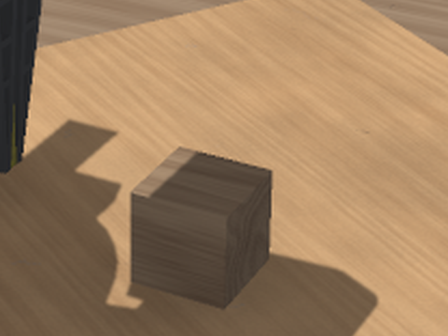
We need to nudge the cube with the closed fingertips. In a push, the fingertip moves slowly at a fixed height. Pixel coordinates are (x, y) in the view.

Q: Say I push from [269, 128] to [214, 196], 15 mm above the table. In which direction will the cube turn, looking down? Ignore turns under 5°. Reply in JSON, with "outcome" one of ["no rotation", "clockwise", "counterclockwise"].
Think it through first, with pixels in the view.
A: In the view, it goes mostly down.
The center of mass is at [201, 226]. Projected to the push's height, it's at [201, 213].
The push's line passes through the center of mass.
Pushing down, through the center of mass, slides it with almost no turn.
Answer: {"outcome": "no rotation"}
